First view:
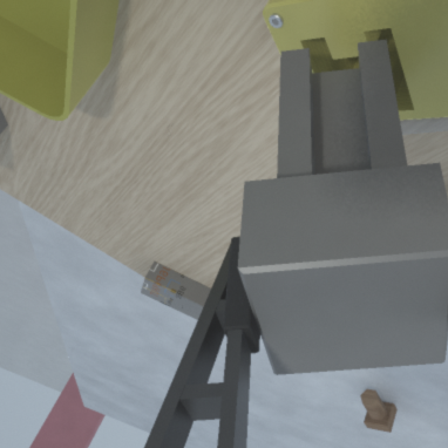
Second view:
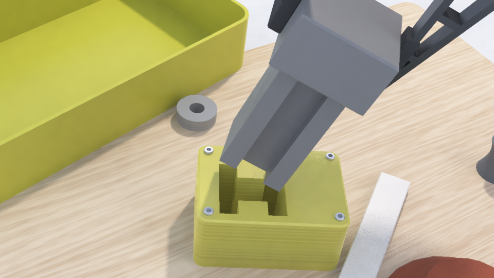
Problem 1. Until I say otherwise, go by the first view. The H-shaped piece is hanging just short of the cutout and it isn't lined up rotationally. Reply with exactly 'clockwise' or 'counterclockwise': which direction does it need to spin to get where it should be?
counterclockwise
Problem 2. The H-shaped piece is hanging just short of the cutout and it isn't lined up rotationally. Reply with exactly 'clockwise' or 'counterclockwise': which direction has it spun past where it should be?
clockwise
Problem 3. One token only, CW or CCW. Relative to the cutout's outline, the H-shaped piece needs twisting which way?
CCW
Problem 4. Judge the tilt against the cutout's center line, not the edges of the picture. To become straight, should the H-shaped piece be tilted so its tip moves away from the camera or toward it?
It should be tilted so its tip moves toward the camera.
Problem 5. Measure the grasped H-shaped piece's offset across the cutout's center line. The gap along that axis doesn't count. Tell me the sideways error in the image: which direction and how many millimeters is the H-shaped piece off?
Left, 4.5 mm
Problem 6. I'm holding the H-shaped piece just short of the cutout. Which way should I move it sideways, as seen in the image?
Right.
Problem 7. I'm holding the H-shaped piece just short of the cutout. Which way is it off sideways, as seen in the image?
Left.
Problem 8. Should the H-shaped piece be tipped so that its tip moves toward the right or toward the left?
Its tip should move toward the right.
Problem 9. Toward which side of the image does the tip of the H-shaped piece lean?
Left
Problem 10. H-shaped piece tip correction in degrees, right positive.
17
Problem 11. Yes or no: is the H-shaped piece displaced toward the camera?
Yes
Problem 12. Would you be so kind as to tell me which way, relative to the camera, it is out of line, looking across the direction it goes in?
Toward the camera
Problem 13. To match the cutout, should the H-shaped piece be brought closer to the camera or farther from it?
Farther
